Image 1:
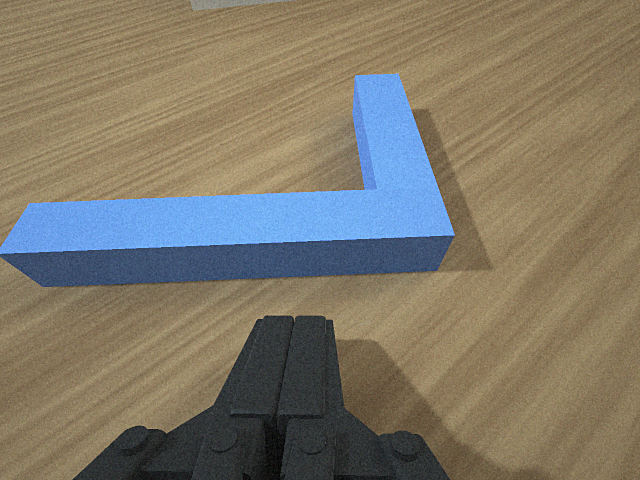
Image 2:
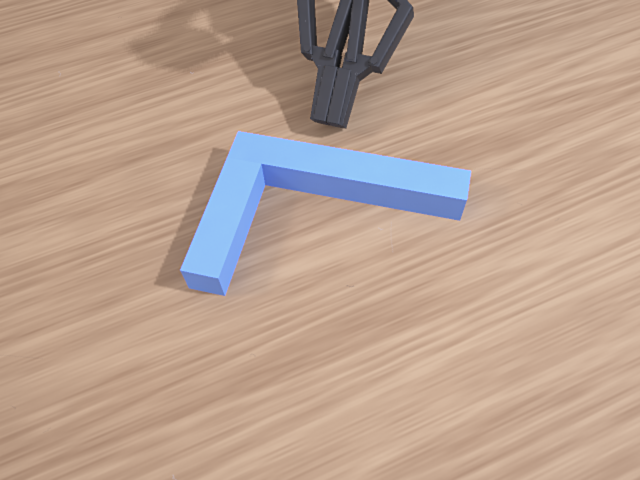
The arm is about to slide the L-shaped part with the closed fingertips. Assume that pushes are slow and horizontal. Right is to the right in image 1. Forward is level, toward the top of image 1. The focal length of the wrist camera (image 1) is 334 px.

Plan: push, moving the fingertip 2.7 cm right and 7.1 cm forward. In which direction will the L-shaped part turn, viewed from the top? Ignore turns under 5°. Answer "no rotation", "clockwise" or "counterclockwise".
counterclockwise

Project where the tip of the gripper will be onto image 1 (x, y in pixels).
(366, 179)

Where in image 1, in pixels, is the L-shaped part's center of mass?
(298, 198)

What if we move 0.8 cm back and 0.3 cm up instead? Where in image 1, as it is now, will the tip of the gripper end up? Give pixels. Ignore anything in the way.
(293, 371)

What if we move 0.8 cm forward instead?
(296, 320)
